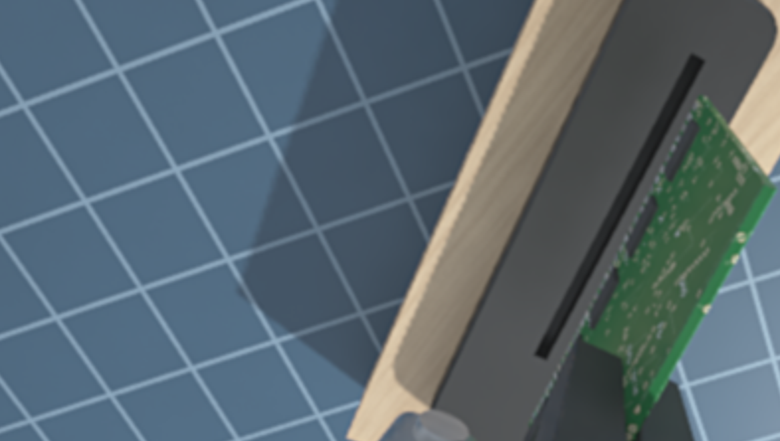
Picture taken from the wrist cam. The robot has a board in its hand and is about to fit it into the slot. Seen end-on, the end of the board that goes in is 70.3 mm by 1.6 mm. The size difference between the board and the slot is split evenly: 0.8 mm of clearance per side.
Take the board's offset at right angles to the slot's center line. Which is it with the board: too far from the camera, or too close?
Too far from the camera, 1.9 mm.
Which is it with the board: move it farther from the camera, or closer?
Move it closer to the camera, 1.9 mm.
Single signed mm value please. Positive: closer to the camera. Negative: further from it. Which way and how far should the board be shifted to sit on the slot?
1.9
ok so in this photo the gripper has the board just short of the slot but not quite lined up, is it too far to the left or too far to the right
too far to the left
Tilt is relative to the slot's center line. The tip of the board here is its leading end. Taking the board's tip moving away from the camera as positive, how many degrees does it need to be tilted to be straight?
-6°
